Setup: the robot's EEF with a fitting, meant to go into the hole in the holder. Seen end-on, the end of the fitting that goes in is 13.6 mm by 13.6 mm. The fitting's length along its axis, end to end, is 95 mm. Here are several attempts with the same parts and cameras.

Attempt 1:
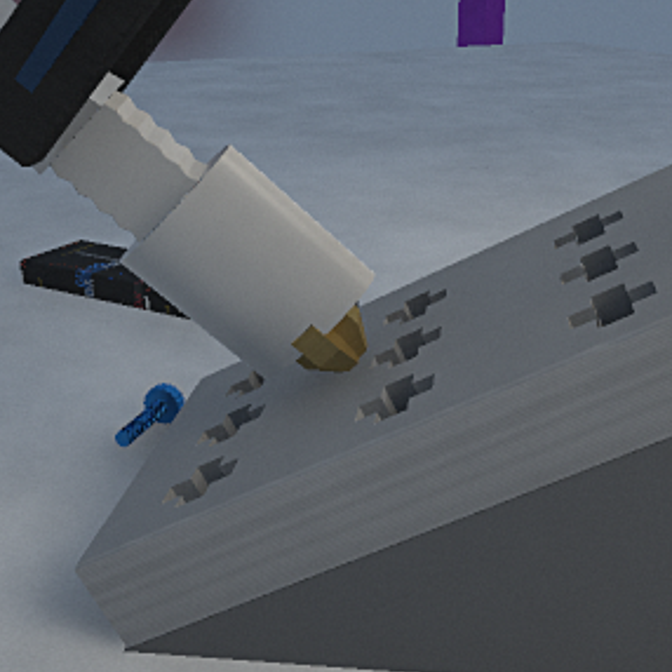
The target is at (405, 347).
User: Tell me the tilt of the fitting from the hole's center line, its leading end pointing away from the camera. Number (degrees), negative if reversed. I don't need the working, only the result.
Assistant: +4
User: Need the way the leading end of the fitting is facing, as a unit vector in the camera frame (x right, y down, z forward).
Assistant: [0.71, 0.63, 0.32]

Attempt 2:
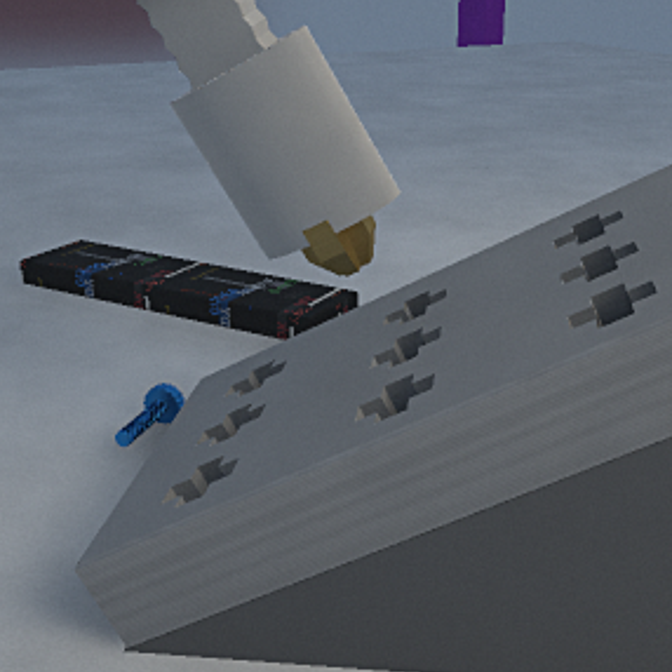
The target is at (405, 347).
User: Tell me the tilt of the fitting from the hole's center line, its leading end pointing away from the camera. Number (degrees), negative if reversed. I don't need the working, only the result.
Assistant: +3
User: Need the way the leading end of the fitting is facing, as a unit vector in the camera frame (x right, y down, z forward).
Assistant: [0.49, 0.81, 0.32]

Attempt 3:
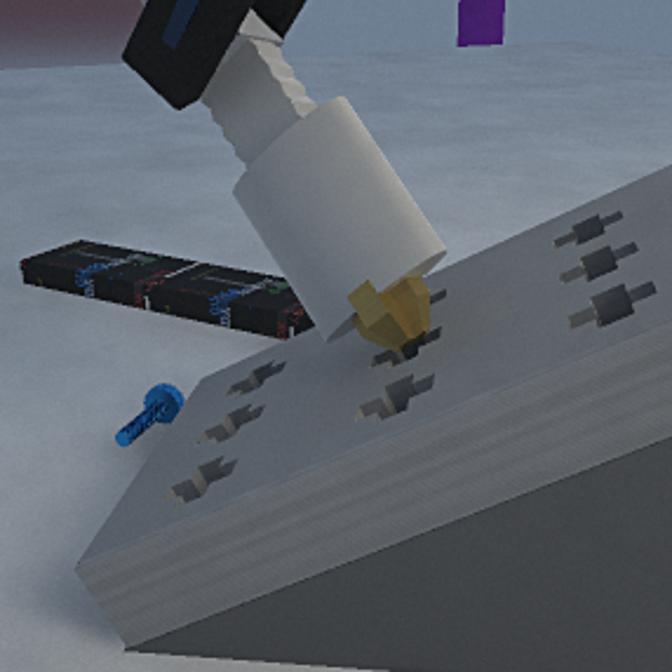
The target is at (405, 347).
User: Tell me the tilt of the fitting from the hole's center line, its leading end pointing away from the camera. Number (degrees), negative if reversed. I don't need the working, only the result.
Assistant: -25
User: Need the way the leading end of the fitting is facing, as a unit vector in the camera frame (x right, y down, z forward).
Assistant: [0.54, 0.83, -0.17]

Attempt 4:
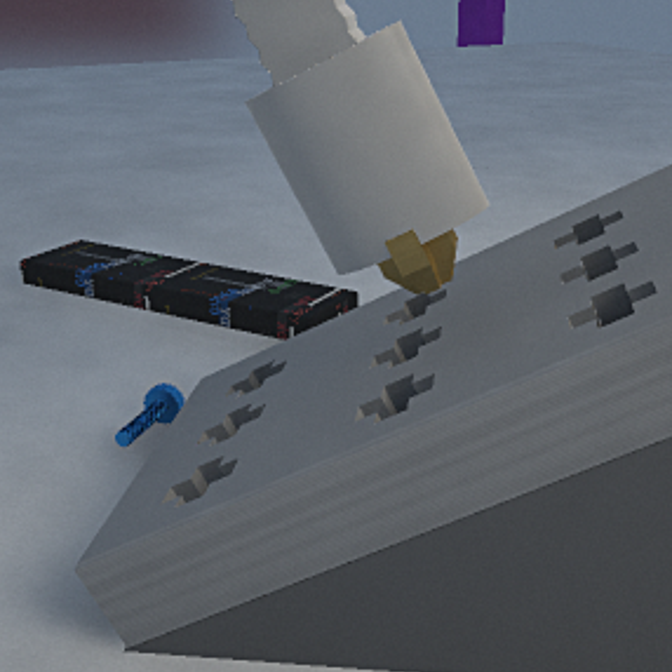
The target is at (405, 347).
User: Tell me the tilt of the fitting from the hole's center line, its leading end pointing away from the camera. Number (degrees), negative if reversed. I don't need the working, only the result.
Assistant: 0
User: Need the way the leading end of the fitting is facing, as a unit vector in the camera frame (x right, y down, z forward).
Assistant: [0.45, 0.85, 0.27]

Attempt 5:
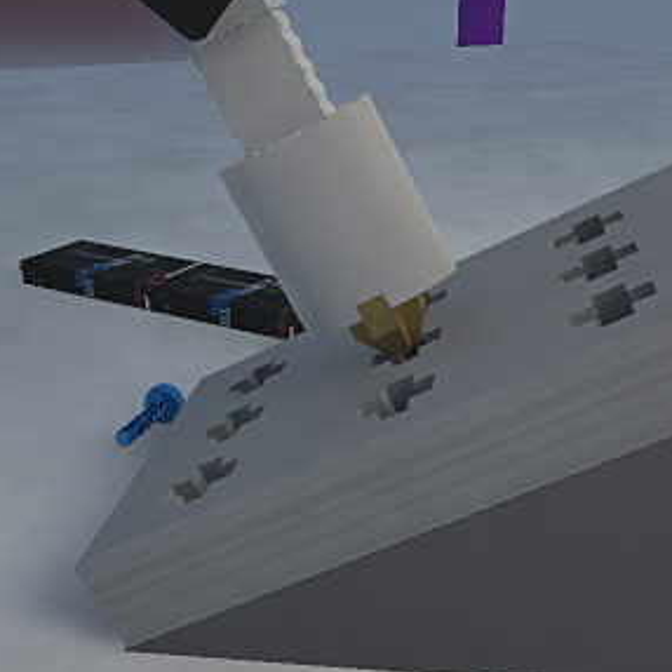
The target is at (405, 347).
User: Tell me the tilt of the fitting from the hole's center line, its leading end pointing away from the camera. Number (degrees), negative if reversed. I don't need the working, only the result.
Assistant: 0
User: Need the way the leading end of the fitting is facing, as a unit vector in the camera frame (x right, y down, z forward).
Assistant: [0.45, 0.85, 0.27]

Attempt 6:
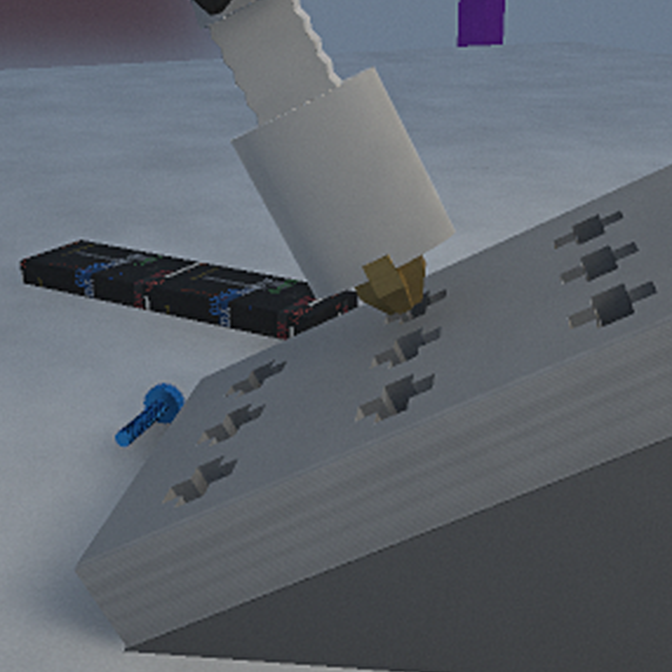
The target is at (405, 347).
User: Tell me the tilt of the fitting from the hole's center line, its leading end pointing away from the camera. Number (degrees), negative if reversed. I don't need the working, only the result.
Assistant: 0
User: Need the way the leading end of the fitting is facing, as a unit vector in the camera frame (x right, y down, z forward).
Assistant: [0.45, 0.85, 0.27]

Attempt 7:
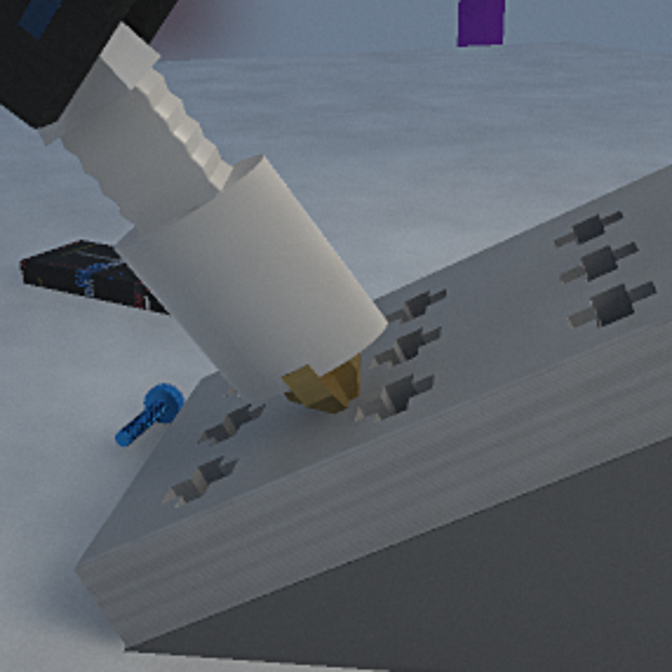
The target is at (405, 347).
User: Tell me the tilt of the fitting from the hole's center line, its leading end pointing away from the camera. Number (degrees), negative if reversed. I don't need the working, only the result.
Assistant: +9
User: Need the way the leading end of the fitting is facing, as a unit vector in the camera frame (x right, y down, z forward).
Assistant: [0.54, 0.73, 0.41]

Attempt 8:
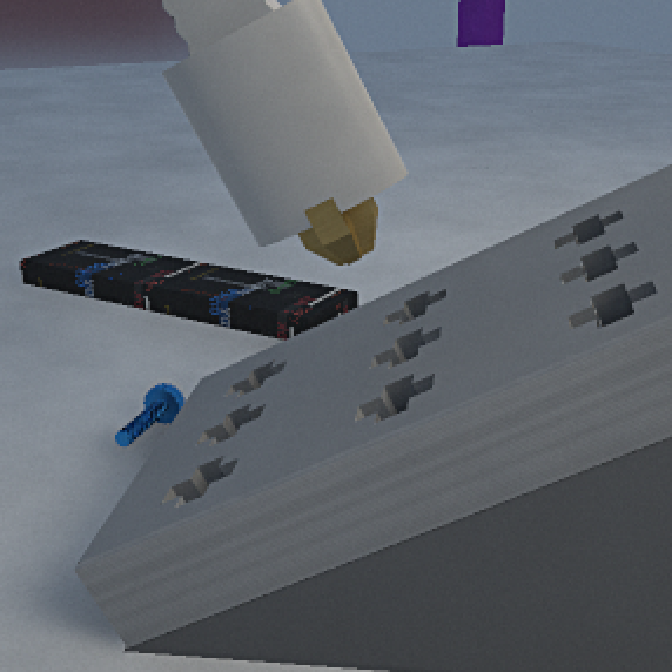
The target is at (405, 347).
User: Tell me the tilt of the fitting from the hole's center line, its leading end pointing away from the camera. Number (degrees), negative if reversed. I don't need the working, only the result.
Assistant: 0
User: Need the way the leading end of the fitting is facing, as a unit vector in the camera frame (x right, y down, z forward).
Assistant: [0.45, 0.85, 0.27]
